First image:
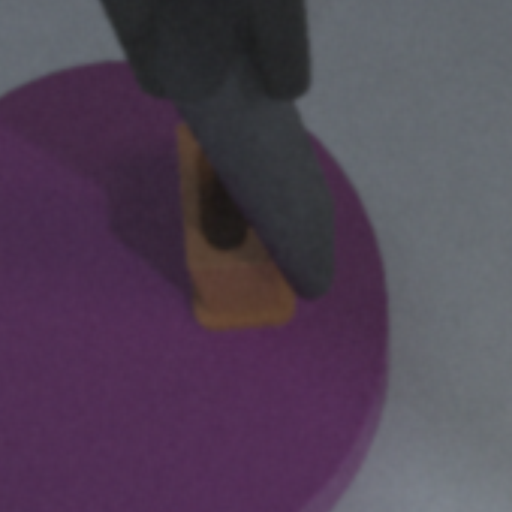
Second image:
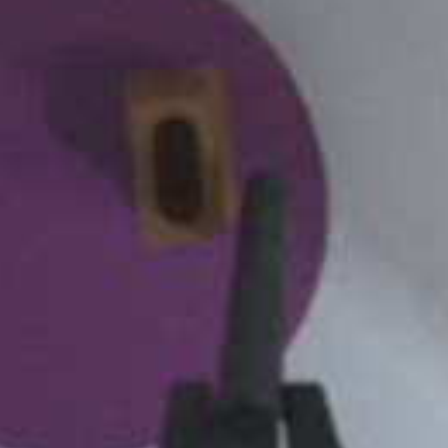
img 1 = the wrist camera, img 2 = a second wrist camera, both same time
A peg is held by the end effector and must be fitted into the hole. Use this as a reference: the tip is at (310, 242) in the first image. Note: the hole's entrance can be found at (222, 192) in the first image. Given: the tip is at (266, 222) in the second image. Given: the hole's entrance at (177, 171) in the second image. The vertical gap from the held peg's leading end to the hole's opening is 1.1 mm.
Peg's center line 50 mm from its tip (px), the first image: (252, 125)
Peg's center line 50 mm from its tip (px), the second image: (254, 355)
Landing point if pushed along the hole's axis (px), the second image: (266, 220)
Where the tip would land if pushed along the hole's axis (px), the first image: (311, 245)
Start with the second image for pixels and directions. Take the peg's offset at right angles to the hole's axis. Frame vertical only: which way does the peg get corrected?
Toward the top
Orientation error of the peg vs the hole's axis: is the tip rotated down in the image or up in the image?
Up
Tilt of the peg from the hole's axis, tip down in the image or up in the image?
Up
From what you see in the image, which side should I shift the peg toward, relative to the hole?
The left
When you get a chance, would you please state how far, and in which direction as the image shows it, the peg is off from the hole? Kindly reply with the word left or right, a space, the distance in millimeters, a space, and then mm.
right 13 mm
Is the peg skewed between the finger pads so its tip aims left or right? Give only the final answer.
Right
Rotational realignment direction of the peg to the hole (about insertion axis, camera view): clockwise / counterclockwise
counterclockwise
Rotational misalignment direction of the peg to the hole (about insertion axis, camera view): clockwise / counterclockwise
clockwise
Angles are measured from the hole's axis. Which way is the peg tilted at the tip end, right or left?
Right
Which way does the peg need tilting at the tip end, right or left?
Left
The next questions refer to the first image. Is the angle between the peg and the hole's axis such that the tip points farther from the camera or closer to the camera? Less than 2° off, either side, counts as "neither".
Farther
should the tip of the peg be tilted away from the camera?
no
